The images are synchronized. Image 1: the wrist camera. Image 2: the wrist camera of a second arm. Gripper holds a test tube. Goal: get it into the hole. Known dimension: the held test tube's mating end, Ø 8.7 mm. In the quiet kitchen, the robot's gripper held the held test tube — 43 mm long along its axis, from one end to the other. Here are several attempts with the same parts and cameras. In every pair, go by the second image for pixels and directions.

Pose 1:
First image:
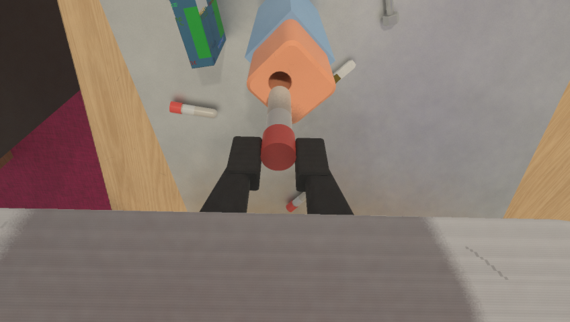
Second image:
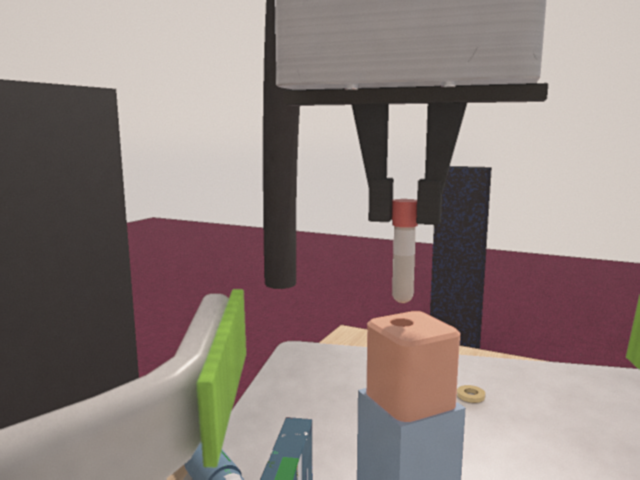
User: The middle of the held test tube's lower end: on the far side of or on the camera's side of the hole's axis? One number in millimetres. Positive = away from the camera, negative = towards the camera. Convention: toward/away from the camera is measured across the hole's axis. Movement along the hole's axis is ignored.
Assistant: 0

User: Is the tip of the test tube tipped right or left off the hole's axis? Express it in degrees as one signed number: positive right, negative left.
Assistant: 0
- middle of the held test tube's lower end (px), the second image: (402, 302)
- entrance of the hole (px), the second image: (401, 322)
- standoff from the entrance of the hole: 9 mm

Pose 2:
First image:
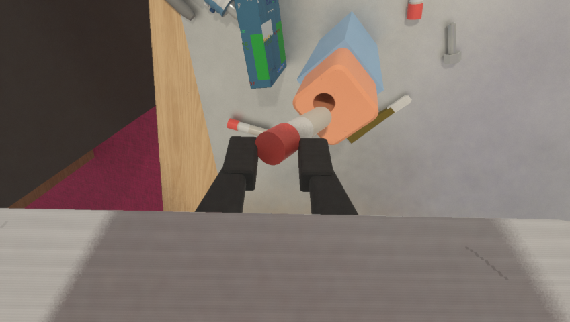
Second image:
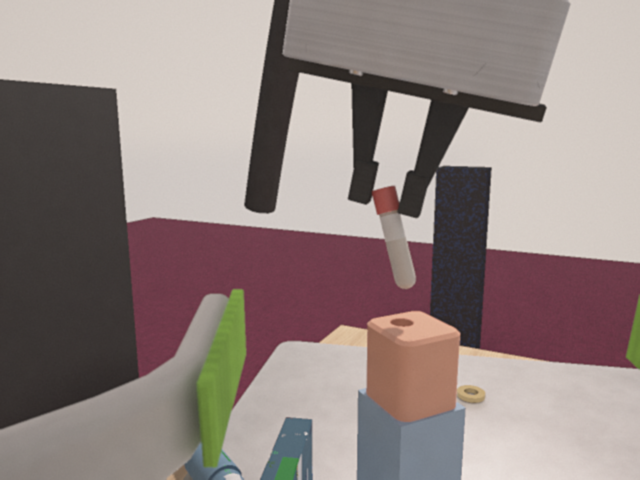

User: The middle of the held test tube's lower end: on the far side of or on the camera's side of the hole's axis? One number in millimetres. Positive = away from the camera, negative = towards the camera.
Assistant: 1

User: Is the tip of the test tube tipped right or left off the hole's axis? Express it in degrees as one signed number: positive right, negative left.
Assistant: 15
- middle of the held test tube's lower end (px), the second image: (407, 288)
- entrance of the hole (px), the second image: (401, 322)
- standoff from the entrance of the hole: 15 mm

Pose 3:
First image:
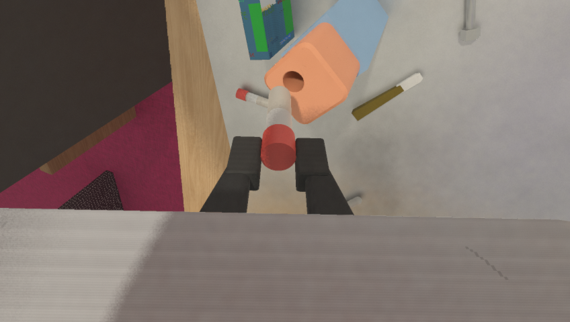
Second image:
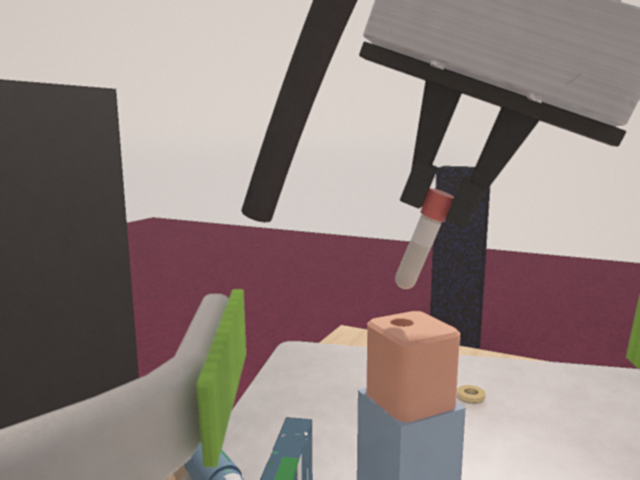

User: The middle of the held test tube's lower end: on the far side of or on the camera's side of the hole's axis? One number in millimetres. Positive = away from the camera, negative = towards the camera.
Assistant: 2

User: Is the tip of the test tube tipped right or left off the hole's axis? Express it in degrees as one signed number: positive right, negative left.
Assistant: -20
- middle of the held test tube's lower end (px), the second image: (401, 287)
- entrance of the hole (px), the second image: (401, 322)
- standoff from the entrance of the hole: 15 mm

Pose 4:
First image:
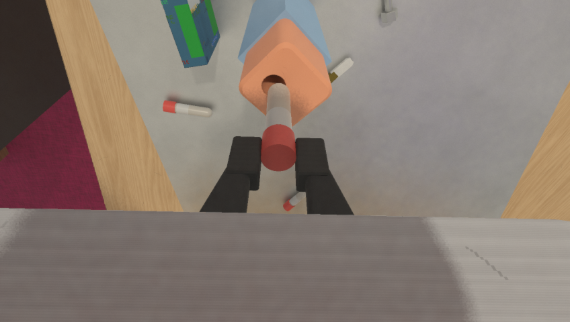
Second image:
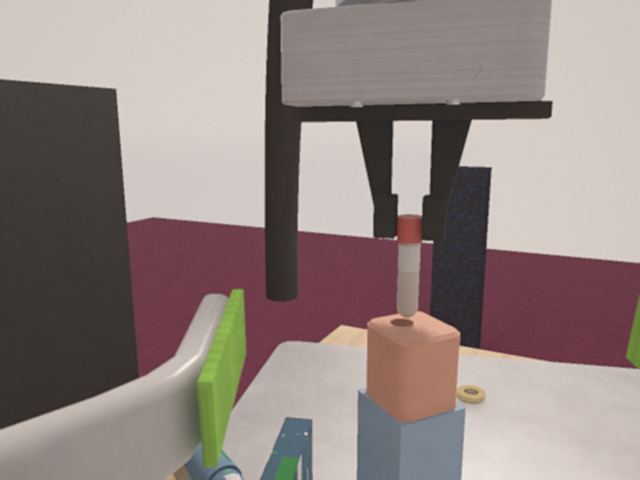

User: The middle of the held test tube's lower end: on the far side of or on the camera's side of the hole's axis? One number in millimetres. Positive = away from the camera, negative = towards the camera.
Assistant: 0

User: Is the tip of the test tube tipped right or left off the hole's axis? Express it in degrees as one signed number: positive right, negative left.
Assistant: 0
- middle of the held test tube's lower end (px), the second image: (406, 316)
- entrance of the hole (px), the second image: (401, 322)
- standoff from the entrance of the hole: 3 mm
